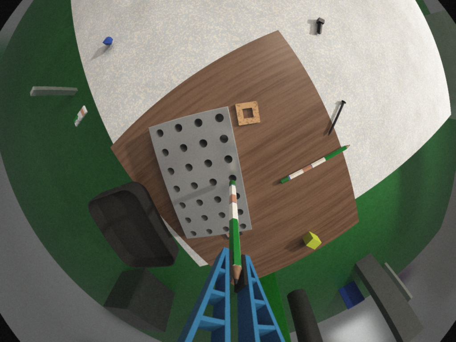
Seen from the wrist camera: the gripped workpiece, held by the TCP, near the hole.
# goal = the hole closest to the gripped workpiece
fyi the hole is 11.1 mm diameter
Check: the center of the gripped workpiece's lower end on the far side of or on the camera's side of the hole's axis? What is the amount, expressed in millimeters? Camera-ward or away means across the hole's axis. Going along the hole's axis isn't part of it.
far side, 0.5 mm

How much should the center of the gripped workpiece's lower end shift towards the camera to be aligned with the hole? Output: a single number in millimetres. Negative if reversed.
0.5

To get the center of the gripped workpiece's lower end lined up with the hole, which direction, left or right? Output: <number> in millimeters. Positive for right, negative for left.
0.3
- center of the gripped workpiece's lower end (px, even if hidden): [232, 182]
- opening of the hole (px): [232, 178]
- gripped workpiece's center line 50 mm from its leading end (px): [233, 201]
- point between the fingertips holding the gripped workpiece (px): [232, 256]
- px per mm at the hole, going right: 0.7
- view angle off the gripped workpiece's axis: 22°

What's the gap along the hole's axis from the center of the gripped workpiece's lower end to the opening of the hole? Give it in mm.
Can't tell exactly from this far: probably 8 to 32 mm. A closer look would settle it.
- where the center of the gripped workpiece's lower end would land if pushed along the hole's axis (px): [232, 178]
